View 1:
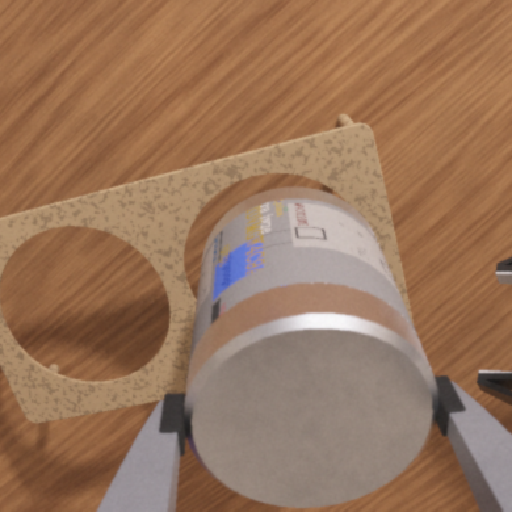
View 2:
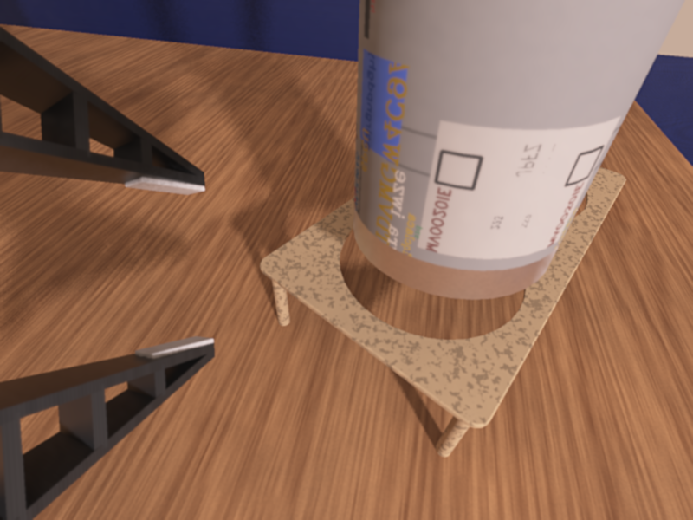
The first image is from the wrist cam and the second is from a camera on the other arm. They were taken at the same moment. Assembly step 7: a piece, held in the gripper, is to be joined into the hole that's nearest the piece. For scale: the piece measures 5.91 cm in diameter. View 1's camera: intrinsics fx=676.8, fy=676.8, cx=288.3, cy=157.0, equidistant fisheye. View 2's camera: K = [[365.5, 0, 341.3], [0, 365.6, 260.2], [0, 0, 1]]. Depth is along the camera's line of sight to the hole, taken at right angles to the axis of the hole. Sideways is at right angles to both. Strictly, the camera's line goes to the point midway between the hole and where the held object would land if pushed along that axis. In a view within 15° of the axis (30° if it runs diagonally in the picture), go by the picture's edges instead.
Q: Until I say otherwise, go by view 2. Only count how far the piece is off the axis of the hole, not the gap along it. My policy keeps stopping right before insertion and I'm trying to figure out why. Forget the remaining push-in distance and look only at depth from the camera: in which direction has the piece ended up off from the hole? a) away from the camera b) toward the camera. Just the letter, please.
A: b
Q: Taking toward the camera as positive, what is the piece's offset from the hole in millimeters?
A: 6.4 mm
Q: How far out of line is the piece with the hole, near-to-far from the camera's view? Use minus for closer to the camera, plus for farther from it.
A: -6.4 mm
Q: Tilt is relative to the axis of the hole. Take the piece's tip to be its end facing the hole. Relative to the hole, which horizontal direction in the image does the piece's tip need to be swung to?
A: Left
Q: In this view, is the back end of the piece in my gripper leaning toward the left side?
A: Yes
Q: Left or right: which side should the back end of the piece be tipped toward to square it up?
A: Right
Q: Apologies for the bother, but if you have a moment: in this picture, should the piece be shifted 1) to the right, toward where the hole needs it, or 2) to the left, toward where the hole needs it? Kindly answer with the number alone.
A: 2
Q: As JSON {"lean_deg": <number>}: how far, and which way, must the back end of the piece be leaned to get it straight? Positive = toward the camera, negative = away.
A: {"lean_deg": 2.6}
